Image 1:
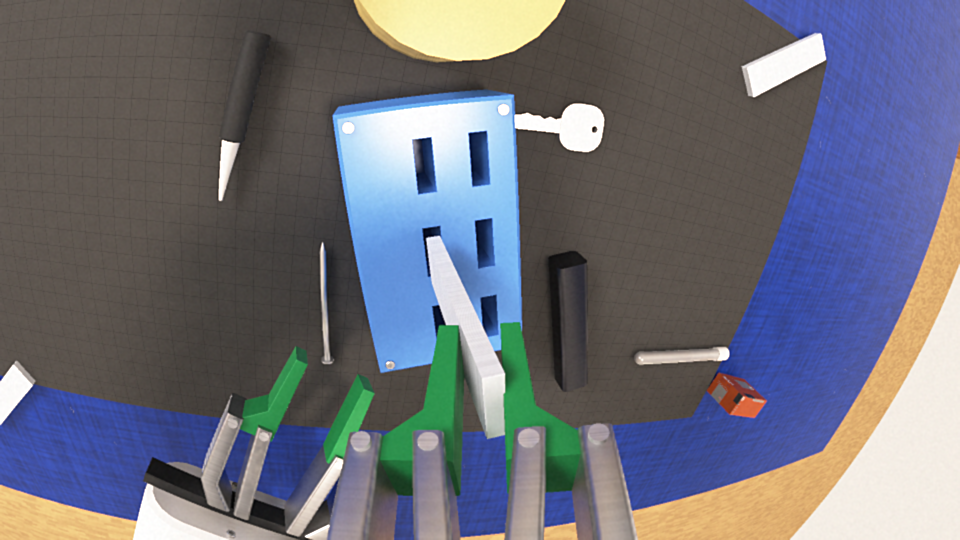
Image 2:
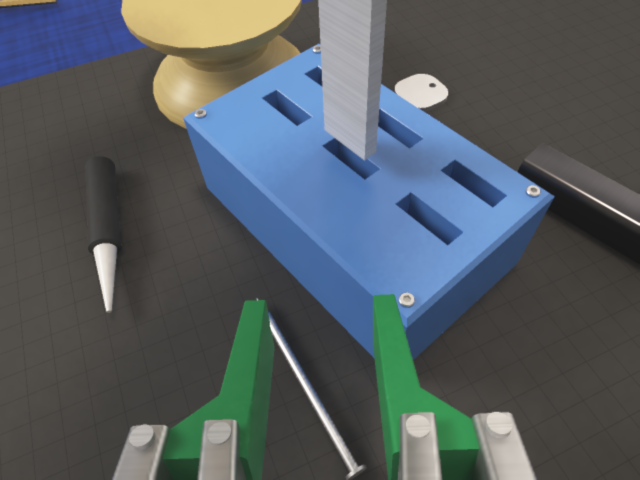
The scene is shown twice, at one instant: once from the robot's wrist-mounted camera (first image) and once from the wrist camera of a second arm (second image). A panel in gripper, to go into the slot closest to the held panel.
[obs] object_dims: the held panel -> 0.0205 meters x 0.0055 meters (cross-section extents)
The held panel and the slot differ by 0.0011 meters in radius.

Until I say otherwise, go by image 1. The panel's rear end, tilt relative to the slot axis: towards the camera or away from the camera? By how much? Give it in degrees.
towards, 0.3 deg
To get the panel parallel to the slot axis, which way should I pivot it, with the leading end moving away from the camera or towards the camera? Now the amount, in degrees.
towards, 0.3 deg
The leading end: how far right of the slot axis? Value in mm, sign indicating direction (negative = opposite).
-0.6
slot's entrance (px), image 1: (434, 252)
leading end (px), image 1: (435, 259)
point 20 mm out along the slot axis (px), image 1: (442, 271)
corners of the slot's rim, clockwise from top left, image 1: (422, 228), (440, 225), (445, 274), (428, 277)
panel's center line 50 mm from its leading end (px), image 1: (460, 322)
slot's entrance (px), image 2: (350, 156)
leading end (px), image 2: (349, 141)
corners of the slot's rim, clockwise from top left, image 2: (322, 145), (337, 135), (380, 168), (364, 179)
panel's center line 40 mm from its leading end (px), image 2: (350, 36)
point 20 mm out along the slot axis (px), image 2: (351, 113)
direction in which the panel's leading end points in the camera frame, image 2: [0.04, 0.57, 0.82]
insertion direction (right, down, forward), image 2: [0.04, 0.57, 0.82]
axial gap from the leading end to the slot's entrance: 8.0 mm
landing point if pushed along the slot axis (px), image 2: (349, 157)
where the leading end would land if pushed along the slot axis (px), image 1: (432, 252)
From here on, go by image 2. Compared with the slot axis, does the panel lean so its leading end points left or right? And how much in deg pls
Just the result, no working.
right, 0.3 deg
